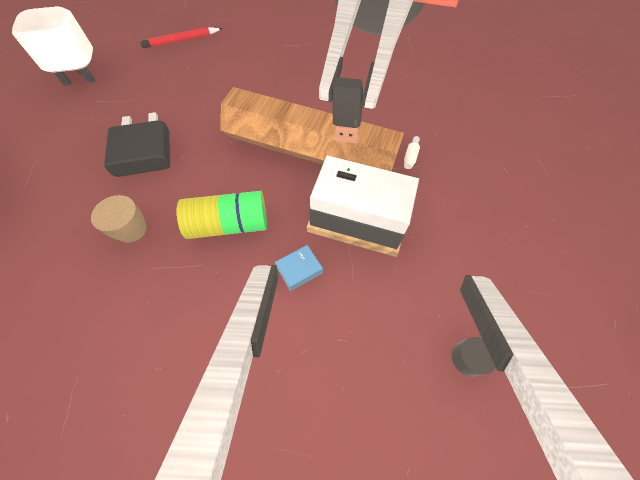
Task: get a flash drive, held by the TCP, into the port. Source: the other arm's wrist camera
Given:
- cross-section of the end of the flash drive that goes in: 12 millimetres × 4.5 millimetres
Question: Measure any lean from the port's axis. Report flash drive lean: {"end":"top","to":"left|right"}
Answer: {"end":"top","to":"left"}

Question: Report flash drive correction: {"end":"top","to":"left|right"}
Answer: {"end":"top","to":"right"}

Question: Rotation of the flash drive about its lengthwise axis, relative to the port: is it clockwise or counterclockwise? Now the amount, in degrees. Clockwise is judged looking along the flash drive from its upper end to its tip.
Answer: counterclockwise, 4 degrees

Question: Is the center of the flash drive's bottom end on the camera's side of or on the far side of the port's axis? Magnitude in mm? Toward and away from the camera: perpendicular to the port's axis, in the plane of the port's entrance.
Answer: camera's side, 1 mm

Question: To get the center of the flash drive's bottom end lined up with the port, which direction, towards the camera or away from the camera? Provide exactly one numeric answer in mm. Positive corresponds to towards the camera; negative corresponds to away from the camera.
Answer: -1

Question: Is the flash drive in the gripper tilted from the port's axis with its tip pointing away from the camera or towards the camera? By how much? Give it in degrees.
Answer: towards, 1 degree
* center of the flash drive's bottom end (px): (346, 139)
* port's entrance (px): (346, 175)
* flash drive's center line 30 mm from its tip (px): (347, 92)
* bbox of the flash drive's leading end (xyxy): [335, 135, 357, 143]
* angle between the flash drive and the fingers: 90 degrees
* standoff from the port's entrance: 33 mm
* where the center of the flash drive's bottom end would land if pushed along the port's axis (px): (342, 176)
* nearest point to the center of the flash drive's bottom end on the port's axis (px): (351, 138)
